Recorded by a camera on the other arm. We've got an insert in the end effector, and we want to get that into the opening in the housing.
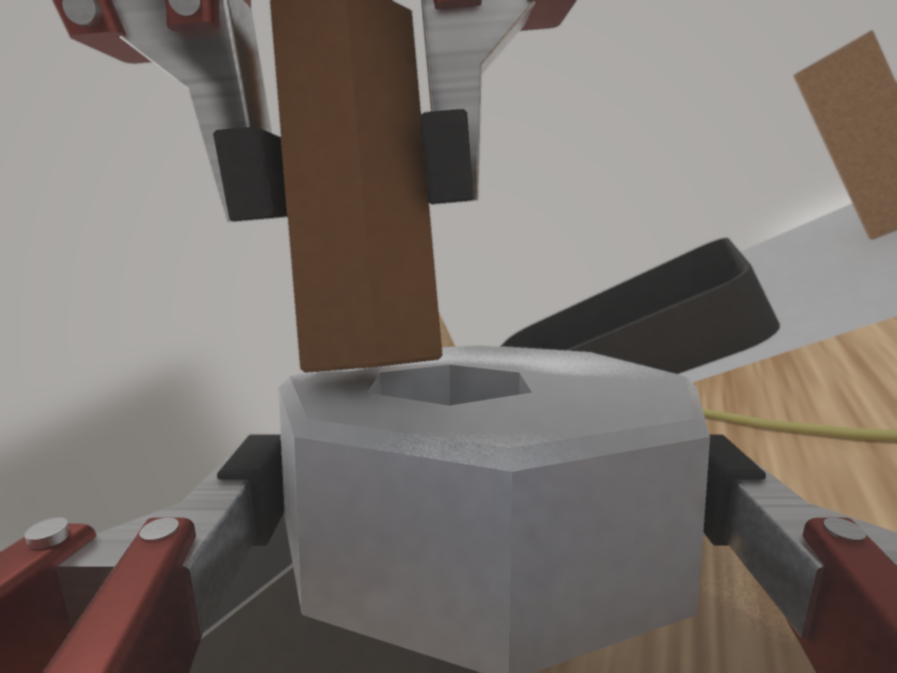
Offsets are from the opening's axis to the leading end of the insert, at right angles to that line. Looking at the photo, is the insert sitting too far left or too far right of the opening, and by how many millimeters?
Too far left, 14 mm
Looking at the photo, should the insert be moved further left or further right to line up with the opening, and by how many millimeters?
Further right, 14 mm
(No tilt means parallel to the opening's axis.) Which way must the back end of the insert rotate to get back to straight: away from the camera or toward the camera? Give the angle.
Toward the camera, 9.3°
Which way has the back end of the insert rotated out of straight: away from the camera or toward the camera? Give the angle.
Away from the camera, 9.3°
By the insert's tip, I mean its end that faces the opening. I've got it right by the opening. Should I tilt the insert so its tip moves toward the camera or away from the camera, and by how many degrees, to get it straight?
Tip away from the camera, 9.3°
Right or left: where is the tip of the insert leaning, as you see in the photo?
right
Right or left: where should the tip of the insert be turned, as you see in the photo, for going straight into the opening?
left
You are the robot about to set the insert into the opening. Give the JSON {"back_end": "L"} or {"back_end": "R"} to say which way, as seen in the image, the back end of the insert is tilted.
{"back_end": "L"}
